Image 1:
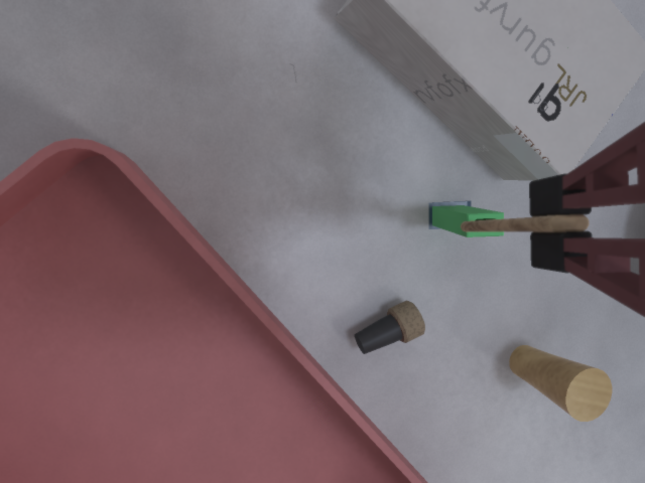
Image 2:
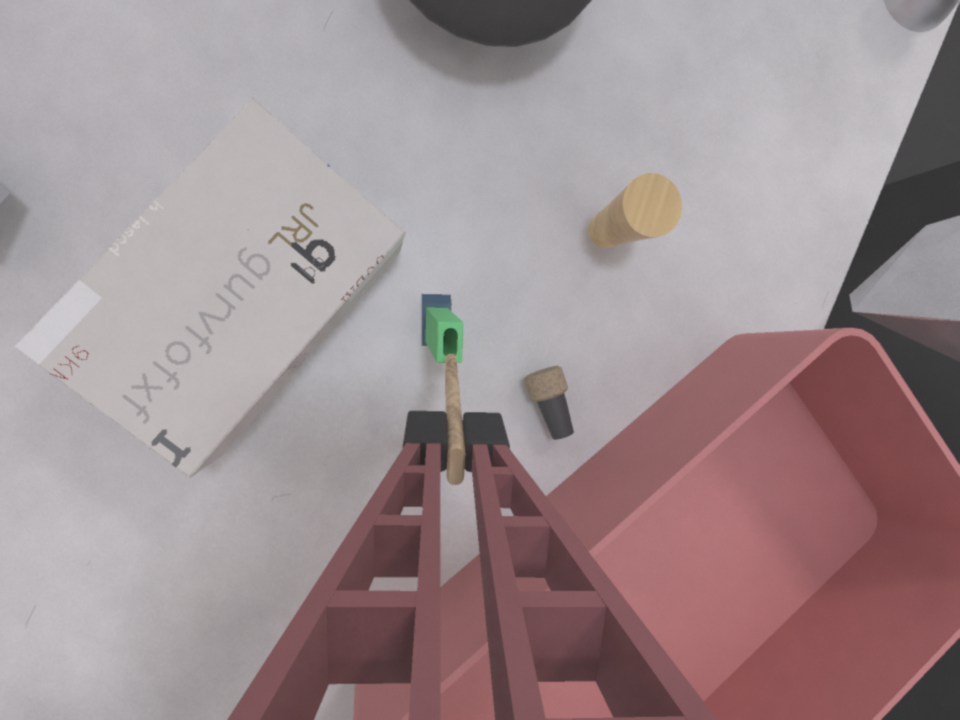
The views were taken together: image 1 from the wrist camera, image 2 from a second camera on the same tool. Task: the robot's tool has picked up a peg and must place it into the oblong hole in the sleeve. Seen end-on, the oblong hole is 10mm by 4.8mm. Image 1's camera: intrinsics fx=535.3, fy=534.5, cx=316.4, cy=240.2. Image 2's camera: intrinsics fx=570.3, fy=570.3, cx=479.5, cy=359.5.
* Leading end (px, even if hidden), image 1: (472, 226)
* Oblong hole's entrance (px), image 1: (485, 225)
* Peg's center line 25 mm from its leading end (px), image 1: (497, 225)
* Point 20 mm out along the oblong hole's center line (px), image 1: (510, 231)
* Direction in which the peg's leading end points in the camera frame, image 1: [0.00, -0.02, 1.00]
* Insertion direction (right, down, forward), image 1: [-0.09, -0.13, 0.99]
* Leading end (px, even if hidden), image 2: (450, 366)
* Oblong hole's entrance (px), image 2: (450, 342)
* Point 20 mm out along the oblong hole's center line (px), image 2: (459, 354)
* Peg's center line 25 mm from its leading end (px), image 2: (452, 392)
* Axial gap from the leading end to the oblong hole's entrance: 5 mm
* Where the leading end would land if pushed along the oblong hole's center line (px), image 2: (448, 363)
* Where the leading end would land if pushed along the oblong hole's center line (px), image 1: (467, 224)

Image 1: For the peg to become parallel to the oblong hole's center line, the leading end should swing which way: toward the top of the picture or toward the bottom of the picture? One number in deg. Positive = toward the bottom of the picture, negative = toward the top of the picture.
-5.1

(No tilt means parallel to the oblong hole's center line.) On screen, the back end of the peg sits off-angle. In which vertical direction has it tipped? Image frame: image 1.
Up

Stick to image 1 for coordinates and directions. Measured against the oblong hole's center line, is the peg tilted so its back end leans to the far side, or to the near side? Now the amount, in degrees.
6.2 deg to the near side

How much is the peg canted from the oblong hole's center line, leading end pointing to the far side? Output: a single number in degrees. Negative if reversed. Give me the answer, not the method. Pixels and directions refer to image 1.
6.2

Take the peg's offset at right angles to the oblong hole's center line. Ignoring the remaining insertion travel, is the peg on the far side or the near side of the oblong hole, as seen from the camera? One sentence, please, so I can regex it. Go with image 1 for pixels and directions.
It is on the near side.
